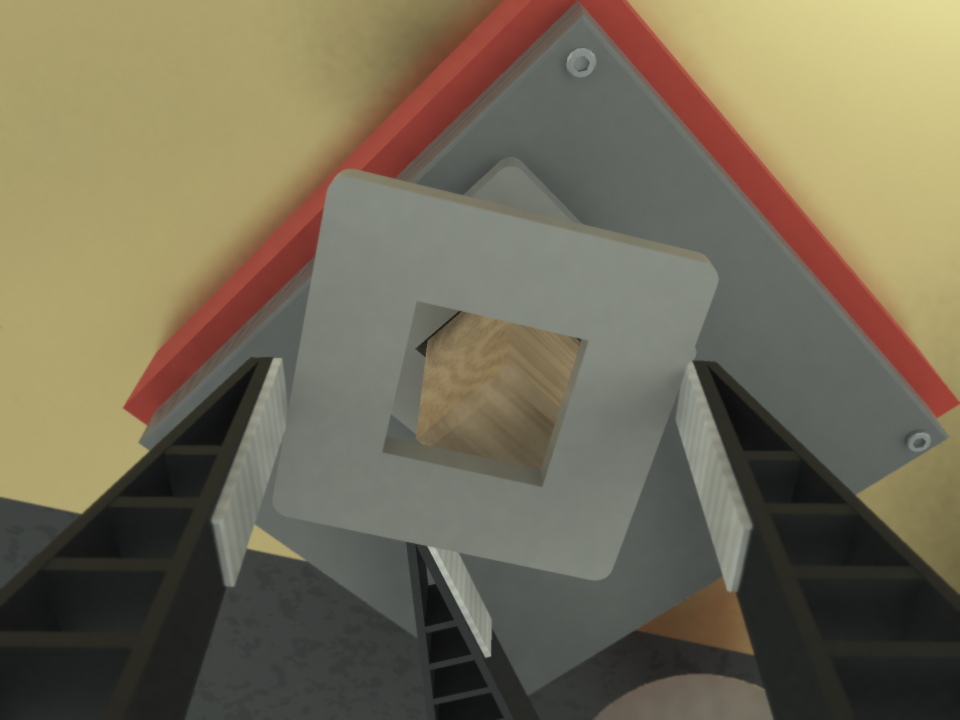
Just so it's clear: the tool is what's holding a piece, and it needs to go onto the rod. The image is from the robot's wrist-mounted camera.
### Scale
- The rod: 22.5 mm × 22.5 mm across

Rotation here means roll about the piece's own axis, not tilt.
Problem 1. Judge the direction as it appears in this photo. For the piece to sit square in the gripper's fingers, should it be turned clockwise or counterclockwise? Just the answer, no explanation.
counterclockwise
